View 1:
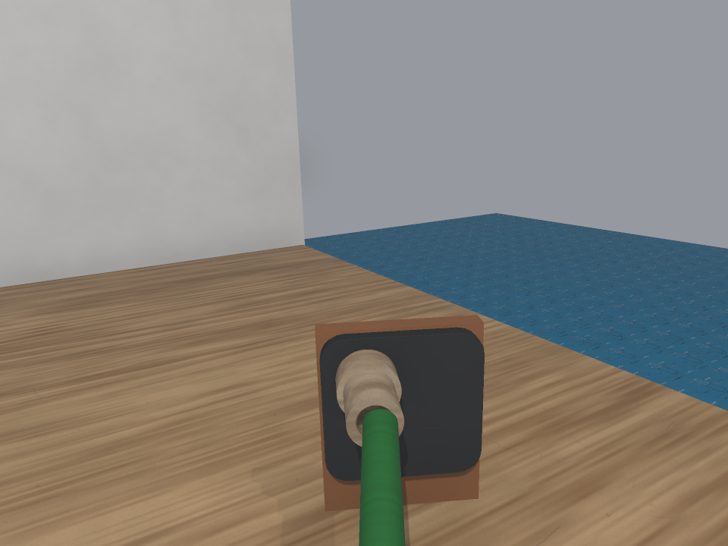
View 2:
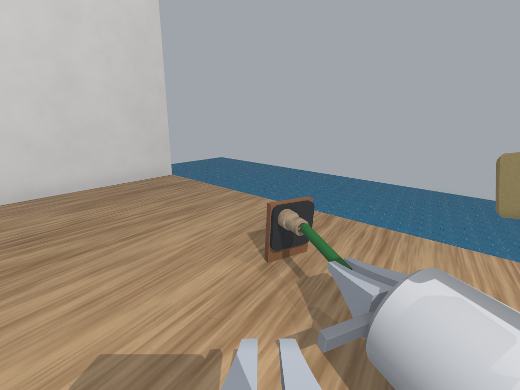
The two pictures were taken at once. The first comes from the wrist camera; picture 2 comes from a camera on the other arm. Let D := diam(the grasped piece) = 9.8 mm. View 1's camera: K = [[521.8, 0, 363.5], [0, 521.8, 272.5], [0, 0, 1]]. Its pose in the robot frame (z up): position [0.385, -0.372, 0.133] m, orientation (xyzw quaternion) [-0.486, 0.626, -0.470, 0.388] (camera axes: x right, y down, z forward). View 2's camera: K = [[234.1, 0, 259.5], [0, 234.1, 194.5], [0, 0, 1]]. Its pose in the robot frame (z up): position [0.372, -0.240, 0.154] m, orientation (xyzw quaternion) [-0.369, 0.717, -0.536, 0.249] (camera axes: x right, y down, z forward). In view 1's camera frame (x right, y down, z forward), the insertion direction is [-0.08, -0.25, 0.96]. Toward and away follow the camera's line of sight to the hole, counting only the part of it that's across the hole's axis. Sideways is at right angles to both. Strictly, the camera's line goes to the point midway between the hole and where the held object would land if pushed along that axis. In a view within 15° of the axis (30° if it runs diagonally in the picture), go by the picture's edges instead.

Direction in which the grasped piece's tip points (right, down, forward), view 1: [0.02, -0.41, 0.91]
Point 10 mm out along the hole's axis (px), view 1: (379, 443)
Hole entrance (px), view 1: (375, 423)
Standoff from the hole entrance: 2.0 mm
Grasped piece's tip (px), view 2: (304, 227)
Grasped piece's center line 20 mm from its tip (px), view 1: (381, 479)
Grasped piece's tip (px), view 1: (380, 423)
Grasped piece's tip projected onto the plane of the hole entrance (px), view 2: (303, 226)

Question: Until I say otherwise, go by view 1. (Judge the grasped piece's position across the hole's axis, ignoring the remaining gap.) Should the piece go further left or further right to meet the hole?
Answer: left

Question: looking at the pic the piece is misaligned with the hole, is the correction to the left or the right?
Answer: to the left
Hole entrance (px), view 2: (302, 228)
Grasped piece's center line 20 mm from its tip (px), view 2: (316, 240)
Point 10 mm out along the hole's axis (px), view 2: (308, 232)

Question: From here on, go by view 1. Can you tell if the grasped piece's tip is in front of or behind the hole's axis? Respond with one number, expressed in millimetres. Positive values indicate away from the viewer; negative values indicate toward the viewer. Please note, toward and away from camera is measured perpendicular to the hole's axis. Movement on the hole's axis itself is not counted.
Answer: -0.9

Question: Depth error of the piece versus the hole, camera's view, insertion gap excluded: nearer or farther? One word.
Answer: nearer
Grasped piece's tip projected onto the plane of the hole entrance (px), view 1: (379, 419)

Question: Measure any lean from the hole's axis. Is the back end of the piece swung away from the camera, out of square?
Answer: Yes

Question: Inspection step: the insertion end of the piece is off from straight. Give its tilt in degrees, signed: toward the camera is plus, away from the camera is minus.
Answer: 8°

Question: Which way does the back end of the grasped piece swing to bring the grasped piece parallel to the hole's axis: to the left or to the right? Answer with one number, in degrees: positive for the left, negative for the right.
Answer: -7

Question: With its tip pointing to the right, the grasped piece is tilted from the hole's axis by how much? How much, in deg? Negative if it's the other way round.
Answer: 7

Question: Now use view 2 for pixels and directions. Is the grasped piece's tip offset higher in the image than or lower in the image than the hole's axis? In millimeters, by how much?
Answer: Higher, 1.6 mm

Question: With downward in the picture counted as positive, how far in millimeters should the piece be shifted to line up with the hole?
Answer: +1.6 mm
